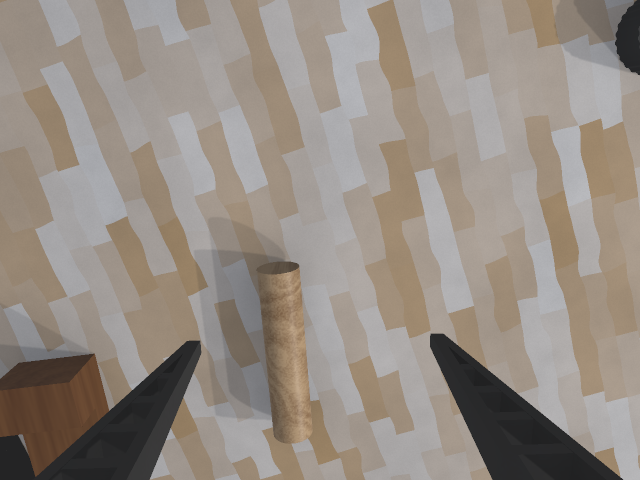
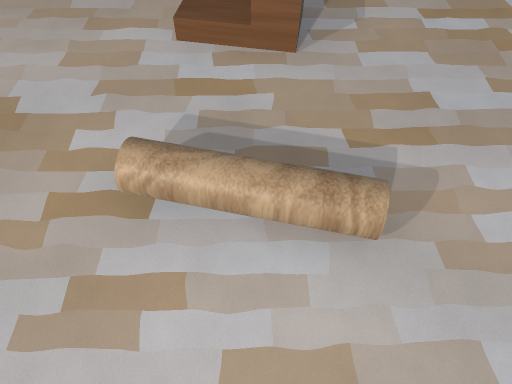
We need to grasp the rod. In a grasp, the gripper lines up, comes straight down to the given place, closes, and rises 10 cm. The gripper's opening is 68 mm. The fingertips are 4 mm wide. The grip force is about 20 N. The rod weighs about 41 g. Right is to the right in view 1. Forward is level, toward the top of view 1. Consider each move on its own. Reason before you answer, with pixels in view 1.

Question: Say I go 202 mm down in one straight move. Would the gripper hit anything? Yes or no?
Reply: Path of the gripper's tip: [315, 343] to [312, 212]
Height above the table: 183 mm to -19 mm
After 184 mm, a finger hits the table at [254, 222].
Answer: Yes

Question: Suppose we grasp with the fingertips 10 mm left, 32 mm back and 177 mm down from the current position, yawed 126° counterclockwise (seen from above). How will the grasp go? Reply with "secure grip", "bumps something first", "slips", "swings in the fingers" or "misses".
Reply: Open fingertips: [263, 227] and [328, 306]
Their height above the table: 6 mm
Way in: clear.
The fingers overlap it by 18 mm from their tips.
They meet a corner or a slope.
That's too steep for friction to hold.
Answer: slips
